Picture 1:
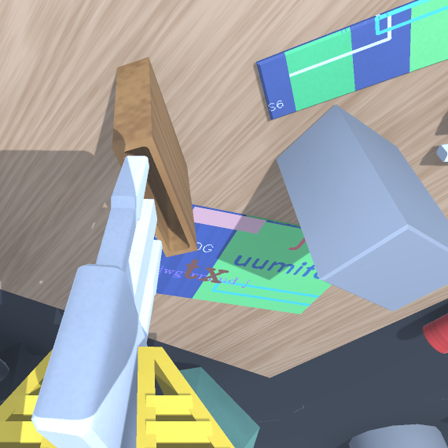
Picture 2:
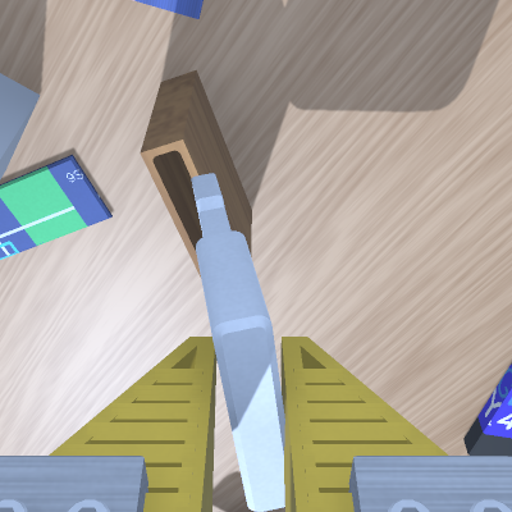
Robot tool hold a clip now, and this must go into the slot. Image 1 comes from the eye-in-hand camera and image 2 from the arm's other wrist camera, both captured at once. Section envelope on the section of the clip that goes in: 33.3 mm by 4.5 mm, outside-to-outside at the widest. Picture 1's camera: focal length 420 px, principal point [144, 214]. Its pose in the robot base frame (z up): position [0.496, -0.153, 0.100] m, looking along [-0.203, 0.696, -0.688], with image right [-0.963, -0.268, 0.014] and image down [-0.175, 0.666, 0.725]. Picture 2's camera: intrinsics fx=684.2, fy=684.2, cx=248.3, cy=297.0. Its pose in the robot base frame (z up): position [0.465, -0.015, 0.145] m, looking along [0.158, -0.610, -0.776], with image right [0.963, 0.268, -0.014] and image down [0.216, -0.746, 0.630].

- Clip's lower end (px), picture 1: [145, 207]
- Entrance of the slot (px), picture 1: [160, 205]
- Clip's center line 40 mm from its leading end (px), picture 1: [106, 396]
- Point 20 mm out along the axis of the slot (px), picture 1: [164, 279]
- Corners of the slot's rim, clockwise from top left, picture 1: [121, 152], [147, 145], [190, 248], [170, 252]
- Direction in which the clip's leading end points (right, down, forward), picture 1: [0.16, -0.76, 0.63]
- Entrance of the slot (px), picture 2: [199, 228]
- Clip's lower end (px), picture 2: [215, 244]
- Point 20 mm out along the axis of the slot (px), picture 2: [191, 292]
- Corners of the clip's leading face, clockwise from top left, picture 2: [190, 177], [215, 172], [237, 303], [216, 307]
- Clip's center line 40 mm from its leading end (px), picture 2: [248, 382]
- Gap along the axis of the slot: 2.4 mm
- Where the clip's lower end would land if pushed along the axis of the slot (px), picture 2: [216, 237]
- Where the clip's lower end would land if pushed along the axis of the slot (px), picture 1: [145, 199]

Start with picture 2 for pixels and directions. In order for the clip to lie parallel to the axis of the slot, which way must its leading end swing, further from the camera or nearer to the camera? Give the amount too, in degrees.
Nearer, 5 degrees

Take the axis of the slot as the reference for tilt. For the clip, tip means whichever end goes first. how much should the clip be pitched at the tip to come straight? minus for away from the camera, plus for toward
+5°

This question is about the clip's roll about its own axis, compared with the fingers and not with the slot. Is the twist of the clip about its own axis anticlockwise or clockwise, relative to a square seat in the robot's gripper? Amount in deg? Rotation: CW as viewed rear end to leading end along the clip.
Anticlockwise, 7 degrees

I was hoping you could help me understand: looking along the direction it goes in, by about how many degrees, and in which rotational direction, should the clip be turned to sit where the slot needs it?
12° counterclockwise

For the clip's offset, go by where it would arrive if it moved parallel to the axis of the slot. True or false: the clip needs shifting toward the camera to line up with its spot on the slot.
True

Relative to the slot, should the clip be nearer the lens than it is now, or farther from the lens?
Nearer
